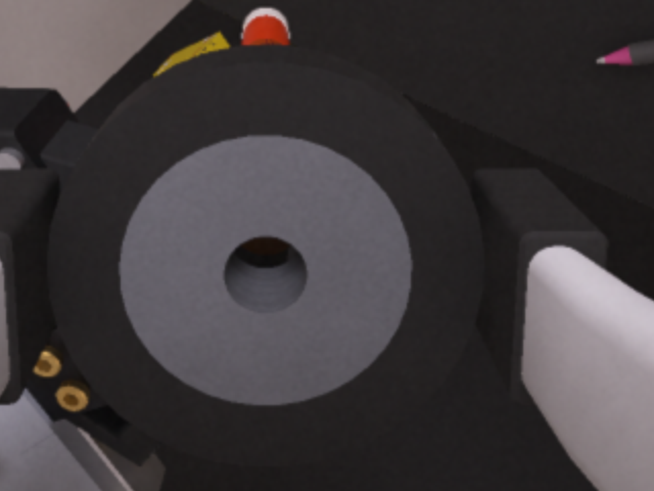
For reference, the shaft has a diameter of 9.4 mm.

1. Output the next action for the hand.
Swing the held wheel's back end 5° to the far side, pivoting on its leading end. Then push it straight on.
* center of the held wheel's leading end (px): [265, 233]
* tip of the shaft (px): [265, 225]
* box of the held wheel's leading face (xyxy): [70, 42, 460, 407]
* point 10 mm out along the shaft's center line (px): [265, 268]
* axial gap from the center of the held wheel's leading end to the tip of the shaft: 2.7 mm
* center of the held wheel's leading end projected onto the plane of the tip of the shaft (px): [265, 223]
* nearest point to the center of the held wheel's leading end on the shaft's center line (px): [265, 236]
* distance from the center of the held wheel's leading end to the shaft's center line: 0.4 mm
